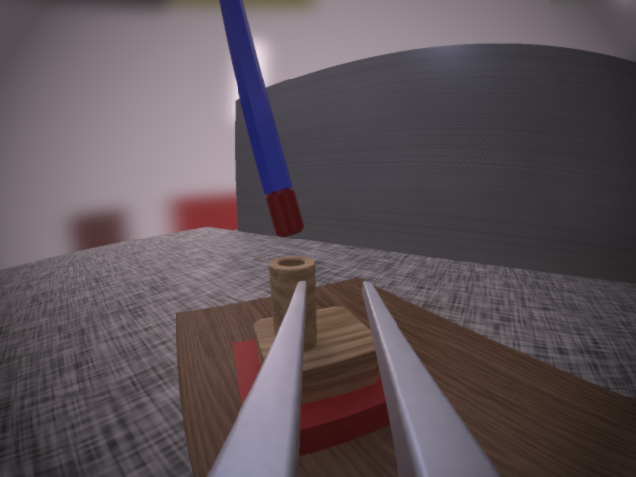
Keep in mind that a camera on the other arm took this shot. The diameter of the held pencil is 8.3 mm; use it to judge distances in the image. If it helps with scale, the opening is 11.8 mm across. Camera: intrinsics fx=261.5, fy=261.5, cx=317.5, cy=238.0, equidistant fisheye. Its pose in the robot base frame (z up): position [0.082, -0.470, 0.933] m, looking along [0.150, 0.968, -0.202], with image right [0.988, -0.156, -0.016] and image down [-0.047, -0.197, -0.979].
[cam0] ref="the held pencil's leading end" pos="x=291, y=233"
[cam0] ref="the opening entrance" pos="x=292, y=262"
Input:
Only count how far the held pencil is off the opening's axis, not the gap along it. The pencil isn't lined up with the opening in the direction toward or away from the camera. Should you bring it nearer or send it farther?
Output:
Farther

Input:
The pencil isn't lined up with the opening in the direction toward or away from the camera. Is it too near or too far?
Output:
Too near

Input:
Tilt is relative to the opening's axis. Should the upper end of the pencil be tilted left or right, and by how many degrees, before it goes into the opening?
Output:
Right, 14.1 degrees

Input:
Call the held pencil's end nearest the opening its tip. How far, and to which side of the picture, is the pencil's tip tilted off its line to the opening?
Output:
14.1° to the right

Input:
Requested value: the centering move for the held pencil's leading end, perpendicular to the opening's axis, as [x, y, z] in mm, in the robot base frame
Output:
[1.8, 39.5, 0.0]

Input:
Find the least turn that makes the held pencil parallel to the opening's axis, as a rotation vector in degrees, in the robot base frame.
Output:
[4, 14, 0]

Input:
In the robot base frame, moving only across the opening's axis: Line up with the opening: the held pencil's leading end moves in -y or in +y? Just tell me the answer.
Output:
+y

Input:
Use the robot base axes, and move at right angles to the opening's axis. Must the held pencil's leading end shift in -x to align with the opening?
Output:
no

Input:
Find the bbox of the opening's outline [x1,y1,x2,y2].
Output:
[279, 258, 305, 266]

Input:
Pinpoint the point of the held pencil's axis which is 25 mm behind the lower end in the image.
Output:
x=267, y=148

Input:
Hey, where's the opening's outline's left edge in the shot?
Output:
x=278, y=262

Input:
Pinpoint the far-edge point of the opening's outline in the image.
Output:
x=291, y=258

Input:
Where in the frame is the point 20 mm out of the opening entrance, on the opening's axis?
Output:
x=290, y=217

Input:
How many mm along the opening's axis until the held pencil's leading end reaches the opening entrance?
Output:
20.3 mm

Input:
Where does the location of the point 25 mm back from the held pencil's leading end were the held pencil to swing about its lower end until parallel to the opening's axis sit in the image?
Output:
x=289, y=144

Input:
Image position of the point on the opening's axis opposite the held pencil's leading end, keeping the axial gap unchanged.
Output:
x=290, y=216

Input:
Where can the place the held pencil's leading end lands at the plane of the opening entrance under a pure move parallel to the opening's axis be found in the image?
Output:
x=294, y=299
